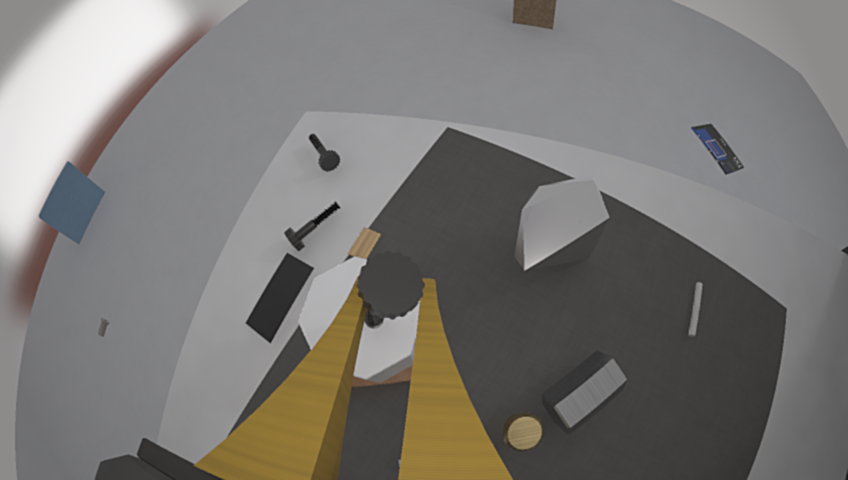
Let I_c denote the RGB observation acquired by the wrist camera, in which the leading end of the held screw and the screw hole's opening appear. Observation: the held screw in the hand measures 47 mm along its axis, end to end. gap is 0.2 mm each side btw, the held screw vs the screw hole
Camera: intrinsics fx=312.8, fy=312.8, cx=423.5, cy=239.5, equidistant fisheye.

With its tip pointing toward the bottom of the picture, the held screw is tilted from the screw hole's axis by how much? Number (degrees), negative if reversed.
0
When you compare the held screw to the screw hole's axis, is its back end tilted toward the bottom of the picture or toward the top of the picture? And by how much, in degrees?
0°
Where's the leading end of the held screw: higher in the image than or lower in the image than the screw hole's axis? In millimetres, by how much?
0.0 mm
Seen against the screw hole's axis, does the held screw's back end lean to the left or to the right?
right
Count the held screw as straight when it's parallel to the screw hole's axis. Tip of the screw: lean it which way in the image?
Right
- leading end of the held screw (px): (373, 317)
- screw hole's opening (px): (374, 319)
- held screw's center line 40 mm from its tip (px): (388, 289)
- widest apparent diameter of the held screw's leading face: 18 px
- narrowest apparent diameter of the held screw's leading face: 17 px
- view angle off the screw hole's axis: 15°
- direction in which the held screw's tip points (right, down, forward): [-0.26, 0.44, 0.86]
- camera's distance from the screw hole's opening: 13.5 cm
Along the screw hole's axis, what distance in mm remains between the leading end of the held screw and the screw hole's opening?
Unclear from nearly end-on: roughly 0 to 5 mm. A side view would help.
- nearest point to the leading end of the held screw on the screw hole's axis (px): (373, 317)
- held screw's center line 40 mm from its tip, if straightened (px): (356, 286)
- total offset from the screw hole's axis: 0.0 mm
